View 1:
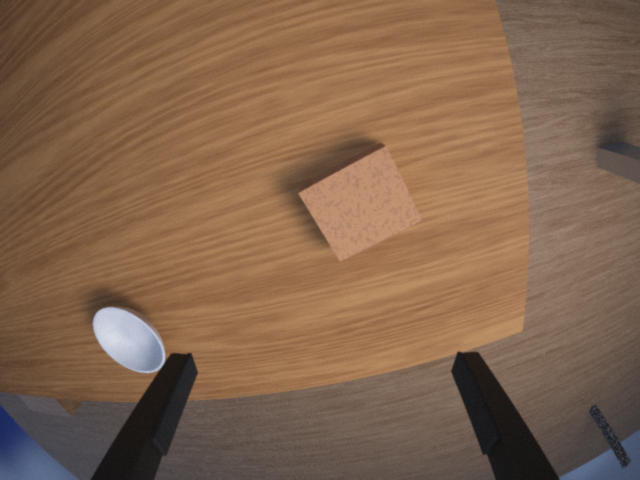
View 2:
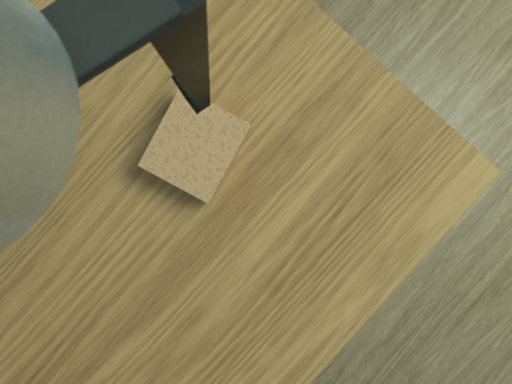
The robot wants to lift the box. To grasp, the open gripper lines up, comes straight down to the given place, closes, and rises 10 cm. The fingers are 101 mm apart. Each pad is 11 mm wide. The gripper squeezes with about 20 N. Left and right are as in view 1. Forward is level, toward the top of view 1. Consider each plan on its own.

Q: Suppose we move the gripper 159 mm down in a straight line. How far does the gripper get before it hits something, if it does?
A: All the way

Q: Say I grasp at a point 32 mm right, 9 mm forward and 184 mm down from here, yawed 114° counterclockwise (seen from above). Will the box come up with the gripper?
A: Yes.

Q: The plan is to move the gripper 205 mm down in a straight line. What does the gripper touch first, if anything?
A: The box
